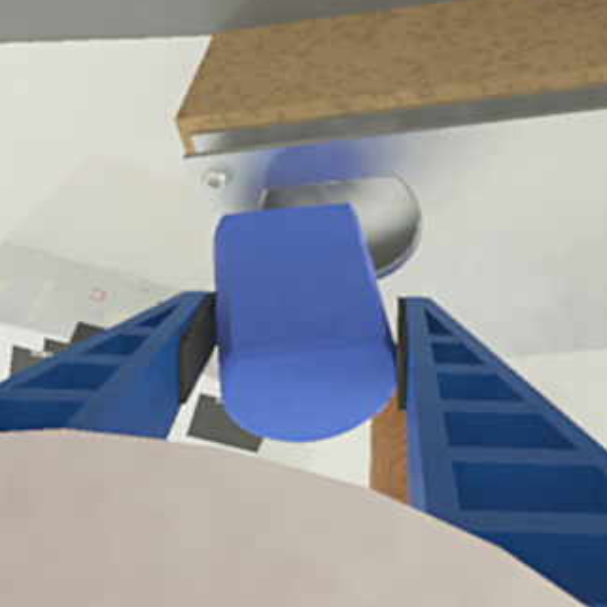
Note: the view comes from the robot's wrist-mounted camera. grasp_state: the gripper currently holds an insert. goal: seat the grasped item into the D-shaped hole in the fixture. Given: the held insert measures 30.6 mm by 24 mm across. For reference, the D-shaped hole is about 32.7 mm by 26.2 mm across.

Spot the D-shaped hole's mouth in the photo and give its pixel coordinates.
(339, 224)
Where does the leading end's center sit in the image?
(287, 239)
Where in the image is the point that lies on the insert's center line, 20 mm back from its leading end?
(298, 303)
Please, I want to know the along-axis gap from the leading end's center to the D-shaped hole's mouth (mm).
4.0
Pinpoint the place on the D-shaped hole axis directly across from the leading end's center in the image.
(337, 236)
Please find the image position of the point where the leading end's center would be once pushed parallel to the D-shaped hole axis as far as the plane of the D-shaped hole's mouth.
(290, 227)
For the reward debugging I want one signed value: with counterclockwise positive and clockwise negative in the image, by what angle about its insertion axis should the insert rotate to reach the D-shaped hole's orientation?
11°
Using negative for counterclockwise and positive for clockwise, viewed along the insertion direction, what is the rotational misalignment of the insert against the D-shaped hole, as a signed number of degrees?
+11°
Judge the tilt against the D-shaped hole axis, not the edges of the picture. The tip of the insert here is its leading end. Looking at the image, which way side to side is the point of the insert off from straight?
Left
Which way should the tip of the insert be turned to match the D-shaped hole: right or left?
Right
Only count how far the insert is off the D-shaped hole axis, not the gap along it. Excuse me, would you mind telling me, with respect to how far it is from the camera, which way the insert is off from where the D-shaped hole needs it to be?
Too far from the camera
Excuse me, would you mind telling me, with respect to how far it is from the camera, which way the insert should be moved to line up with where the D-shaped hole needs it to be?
Nearer the camera
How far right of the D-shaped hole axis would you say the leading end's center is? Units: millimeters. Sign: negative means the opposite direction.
-10.0
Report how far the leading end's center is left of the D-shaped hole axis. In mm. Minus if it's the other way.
+10.0
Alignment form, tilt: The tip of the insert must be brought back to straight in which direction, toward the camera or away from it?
The tip must be brought back 5° toward the camera.
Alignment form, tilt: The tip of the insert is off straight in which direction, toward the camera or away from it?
The tip is off straight by 5° away from the camera.
